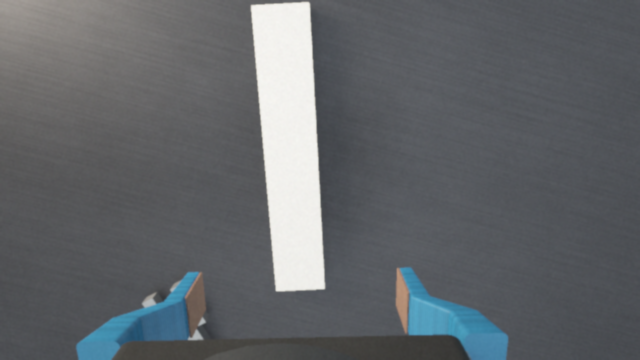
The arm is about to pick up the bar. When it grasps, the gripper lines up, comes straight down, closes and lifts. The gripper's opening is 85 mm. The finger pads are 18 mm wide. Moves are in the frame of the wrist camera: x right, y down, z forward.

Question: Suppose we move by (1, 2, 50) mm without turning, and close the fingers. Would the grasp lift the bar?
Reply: No.
